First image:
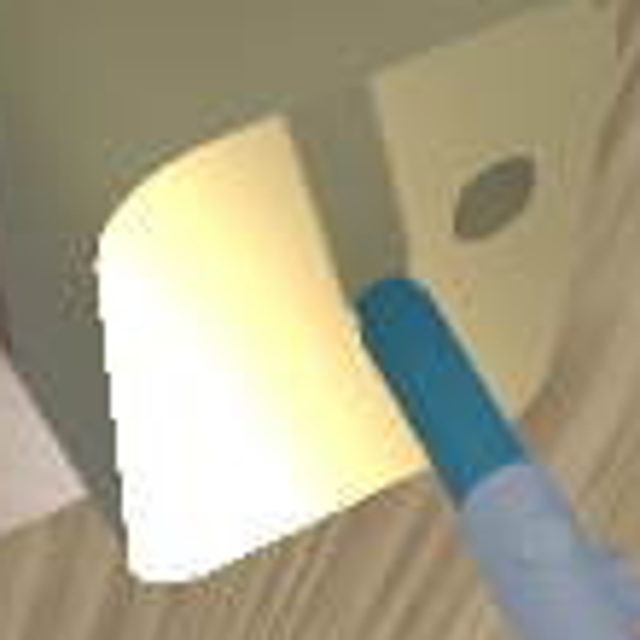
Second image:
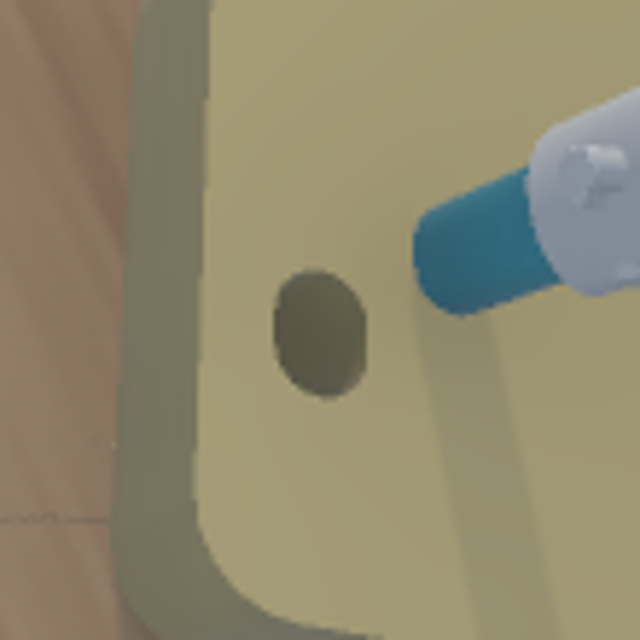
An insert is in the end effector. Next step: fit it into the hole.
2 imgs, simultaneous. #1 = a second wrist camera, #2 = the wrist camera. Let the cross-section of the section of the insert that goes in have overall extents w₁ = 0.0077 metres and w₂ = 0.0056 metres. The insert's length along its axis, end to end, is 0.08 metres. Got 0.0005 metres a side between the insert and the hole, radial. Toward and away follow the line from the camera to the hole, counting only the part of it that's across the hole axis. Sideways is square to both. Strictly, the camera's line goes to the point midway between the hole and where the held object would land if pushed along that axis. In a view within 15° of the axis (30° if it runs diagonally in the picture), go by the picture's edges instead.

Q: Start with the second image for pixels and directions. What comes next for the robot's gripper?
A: Tilt the insert's rear end 5° left and 3° up in the image, pivoting on its tip. Turn it 8° clockwise, as seen from its rear end. Shift the insert 9.6 mm left and 5.0 mm down in the image. Then push it straight in.
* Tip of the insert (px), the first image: [385, 303]
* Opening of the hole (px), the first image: [494, 200]
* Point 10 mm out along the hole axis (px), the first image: [575, 307]
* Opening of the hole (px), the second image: [320, 333]
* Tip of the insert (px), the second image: [443, 264]
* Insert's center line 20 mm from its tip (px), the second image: [596, 203]
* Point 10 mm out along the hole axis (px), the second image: [375, 298]
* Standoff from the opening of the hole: 0.4 mm
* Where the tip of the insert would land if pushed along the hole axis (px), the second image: [440, 265]
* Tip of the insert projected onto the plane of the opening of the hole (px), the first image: [382, 298]
